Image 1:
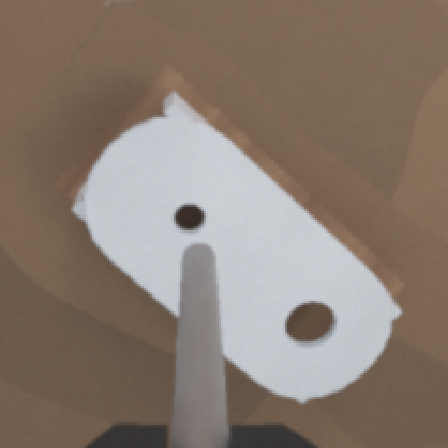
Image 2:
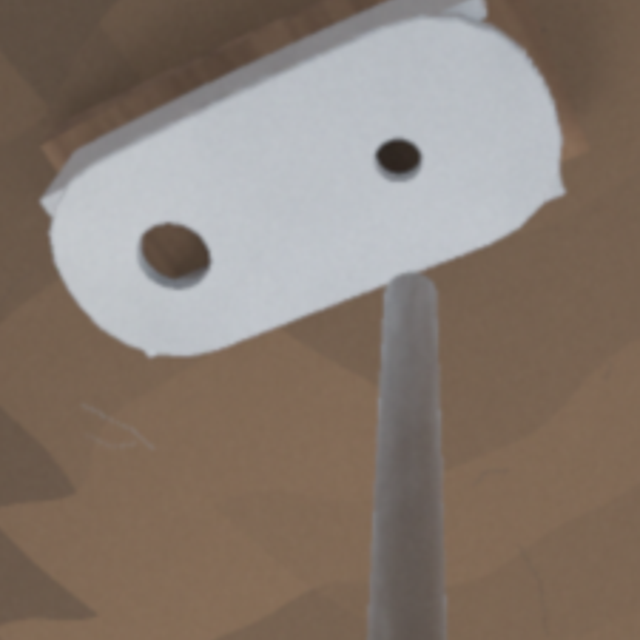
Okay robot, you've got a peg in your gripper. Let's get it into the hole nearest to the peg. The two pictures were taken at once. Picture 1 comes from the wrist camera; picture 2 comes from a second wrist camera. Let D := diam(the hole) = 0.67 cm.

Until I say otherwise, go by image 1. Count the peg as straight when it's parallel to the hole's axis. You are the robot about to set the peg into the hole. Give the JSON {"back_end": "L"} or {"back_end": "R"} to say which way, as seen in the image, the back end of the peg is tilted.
{"back_end": "L"}
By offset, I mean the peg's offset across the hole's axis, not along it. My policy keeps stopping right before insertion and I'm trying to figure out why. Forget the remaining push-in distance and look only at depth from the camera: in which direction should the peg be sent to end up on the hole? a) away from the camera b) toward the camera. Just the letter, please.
a
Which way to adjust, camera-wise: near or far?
Far.
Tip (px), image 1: (198, 258)
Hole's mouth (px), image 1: (189, 218)
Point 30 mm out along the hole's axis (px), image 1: (194, 271)
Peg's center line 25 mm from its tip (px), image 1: (199, 322)
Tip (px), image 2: (410, 294)
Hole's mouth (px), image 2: (398, 160)
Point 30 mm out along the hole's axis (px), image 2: (389, 276)
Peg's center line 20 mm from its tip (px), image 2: (409, 404)
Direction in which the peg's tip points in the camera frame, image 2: [-0.01, -0.52, 0.85]
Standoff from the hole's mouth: 31.1 mm
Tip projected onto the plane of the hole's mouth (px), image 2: (415, 171)
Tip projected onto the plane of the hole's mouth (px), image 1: (192, 206)
